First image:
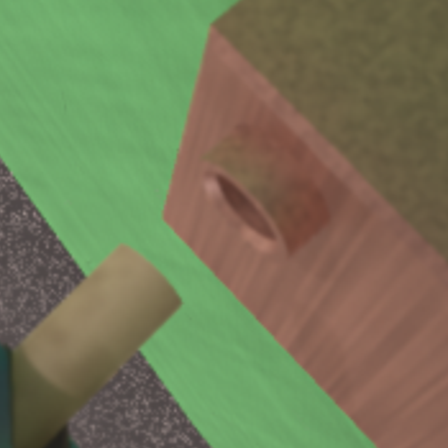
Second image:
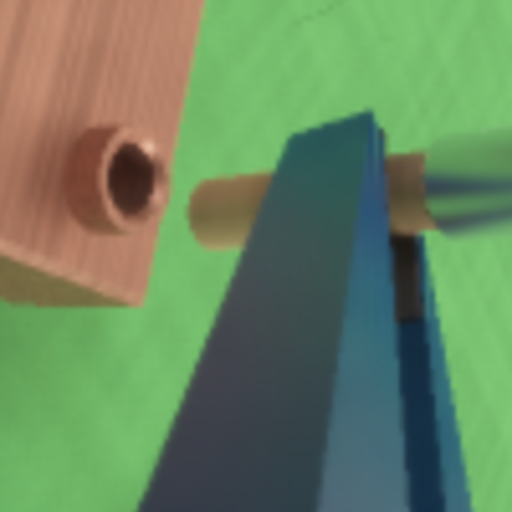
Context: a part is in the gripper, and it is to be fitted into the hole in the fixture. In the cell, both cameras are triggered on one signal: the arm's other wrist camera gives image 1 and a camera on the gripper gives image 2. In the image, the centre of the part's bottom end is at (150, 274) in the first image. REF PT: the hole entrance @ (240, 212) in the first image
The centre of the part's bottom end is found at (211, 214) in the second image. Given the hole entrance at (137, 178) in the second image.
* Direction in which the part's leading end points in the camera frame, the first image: [0.71, -0.69, 0.15]
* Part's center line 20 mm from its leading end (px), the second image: (367, 197)
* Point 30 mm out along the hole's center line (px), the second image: (369, 169)
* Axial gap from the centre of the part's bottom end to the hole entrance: 0.011 m
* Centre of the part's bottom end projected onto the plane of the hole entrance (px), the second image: (131, 216)
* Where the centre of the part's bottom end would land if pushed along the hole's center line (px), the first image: (243, 195)

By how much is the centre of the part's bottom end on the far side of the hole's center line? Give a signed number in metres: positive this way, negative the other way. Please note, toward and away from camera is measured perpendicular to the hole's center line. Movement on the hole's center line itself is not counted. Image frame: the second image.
-0.001

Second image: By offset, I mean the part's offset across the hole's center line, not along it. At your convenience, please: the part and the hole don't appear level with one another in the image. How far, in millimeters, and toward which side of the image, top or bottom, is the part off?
Toward the bottom, 4 mm

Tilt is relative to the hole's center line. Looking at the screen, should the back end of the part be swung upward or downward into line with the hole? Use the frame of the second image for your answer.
downward

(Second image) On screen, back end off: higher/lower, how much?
Higher, 4°

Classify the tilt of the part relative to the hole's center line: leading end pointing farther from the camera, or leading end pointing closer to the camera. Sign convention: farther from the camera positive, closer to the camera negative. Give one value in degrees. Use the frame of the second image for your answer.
+3

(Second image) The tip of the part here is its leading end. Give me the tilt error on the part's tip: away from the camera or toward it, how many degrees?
Away from the camera, 3°

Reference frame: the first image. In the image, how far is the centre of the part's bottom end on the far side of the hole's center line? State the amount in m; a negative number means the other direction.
-0.004

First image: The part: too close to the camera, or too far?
Too close
